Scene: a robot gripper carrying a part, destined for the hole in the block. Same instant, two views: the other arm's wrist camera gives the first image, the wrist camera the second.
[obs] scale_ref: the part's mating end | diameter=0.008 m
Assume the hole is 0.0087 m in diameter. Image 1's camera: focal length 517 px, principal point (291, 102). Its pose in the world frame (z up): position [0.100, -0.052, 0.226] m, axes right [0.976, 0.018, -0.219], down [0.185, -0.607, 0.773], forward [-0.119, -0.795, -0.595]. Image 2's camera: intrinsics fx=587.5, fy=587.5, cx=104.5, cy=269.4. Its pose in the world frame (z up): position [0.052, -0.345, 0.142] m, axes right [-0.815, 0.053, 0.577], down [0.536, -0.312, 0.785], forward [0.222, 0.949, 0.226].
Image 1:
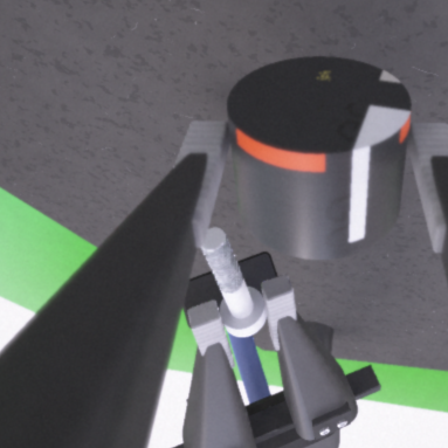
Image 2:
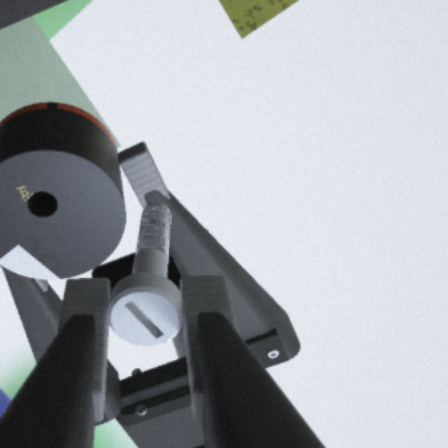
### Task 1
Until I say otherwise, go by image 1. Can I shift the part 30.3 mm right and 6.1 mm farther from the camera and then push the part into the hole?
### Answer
No. Swing the part's back end 8 deg left and 8 deg closer to the camera, pivoting on its leading end. Then make that move, and slide it straight in.
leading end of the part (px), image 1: (212, 238)
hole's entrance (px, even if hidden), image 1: (315, 183)
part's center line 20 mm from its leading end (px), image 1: (228, 275)
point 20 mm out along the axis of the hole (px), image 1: (315, 233)
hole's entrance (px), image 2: (42, 204)
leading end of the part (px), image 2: (156, 215)
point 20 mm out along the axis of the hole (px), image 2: (39, 246)
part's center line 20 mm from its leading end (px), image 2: (151, 253)
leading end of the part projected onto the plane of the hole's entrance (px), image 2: (151, 193)
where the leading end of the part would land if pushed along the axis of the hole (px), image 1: (208, 208)
